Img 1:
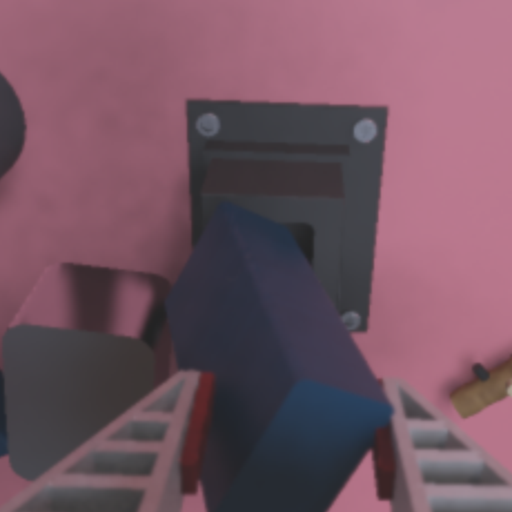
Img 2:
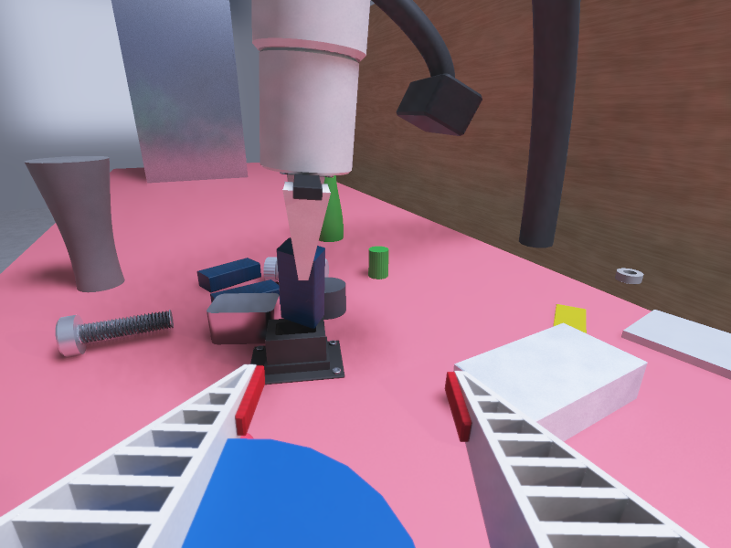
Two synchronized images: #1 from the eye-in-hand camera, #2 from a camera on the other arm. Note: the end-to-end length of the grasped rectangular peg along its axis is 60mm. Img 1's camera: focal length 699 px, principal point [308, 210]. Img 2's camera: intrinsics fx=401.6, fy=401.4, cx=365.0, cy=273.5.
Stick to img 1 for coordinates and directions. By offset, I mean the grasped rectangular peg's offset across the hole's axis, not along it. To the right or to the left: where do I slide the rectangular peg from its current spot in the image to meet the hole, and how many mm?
To the right, 10 mm
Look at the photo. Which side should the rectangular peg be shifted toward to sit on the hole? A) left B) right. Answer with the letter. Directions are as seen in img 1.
B
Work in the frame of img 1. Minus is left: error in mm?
-10 mm
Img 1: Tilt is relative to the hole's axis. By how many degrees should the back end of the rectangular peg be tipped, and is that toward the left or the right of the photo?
16.1°, toward the left.
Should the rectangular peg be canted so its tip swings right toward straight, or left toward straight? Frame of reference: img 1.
Right
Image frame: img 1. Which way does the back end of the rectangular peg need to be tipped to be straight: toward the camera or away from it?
The back end needs to be tipped away from the camera.
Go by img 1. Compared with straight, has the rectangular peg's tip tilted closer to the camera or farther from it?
Farther from the camera.
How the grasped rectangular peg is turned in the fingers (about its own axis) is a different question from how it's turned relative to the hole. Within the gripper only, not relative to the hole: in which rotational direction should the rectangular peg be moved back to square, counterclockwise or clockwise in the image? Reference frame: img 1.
Counterclockwise
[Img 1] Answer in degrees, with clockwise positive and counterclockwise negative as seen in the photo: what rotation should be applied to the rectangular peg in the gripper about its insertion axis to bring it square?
-28.9°
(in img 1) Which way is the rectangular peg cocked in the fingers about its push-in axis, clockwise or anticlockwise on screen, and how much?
clockwise, 28.9°
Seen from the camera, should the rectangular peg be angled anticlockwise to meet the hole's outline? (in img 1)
Yes
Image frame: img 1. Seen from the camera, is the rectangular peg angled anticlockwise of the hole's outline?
No
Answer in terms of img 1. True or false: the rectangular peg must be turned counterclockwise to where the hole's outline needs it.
True
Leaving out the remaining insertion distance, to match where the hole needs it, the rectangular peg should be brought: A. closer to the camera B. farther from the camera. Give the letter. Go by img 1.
B
